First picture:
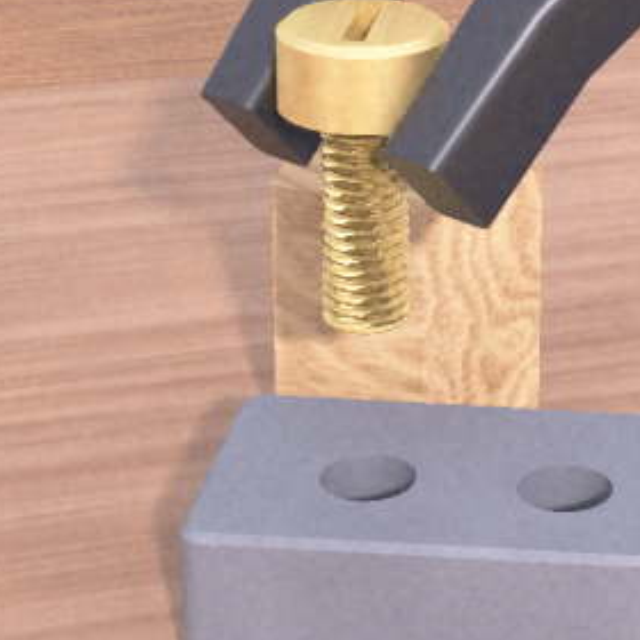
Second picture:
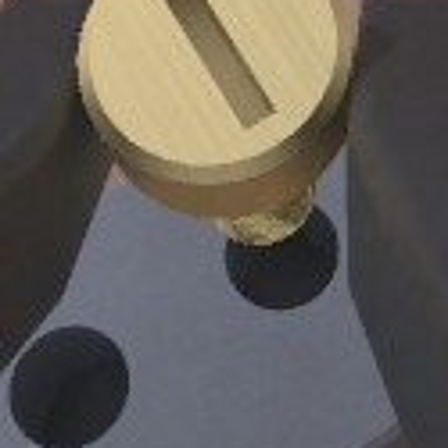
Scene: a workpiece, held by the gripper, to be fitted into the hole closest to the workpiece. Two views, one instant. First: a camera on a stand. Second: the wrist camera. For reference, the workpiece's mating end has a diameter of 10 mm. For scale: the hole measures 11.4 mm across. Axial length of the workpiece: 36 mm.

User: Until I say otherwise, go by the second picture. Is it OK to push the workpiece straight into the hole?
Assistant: Yes. It's lined up and straight, so slide it straight in.
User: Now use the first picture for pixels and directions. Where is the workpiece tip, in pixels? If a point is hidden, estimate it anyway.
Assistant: [366, 317]
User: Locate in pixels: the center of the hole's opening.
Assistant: [368, 477]
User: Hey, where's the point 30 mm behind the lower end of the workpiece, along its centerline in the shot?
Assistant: [363, 73]
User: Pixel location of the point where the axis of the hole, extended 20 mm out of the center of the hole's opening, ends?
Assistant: [366, 325]
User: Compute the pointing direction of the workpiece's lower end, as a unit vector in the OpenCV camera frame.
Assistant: [-0.05, 0.93, 0.36]
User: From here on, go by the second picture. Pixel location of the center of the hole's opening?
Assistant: [282, 251]
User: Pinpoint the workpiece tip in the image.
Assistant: [261, 190]
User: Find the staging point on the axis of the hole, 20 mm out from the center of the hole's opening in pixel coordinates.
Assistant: [263, 195]
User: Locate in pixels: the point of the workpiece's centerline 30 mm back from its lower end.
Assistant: [223, 75]
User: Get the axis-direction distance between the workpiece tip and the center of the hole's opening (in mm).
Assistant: 21.1 mm
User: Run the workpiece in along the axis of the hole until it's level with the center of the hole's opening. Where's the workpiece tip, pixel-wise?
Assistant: [281, 250]
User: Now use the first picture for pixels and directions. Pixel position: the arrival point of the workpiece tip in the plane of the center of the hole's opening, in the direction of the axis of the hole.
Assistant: [368, 478]
